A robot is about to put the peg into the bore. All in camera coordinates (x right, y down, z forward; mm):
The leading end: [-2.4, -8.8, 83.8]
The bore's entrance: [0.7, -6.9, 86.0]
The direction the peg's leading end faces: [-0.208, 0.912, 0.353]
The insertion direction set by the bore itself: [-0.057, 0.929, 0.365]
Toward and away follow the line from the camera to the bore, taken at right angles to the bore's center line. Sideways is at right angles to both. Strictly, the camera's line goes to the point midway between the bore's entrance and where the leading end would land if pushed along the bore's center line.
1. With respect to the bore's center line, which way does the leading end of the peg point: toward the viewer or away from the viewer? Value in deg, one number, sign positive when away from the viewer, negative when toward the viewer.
0
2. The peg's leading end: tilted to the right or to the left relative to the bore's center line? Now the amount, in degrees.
Left, 9°
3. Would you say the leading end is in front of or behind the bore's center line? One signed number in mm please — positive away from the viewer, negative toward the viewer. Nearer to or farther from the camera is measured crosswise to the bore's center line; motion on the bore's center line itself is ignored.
-1.4
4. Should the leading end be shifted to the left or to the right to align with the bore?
Right
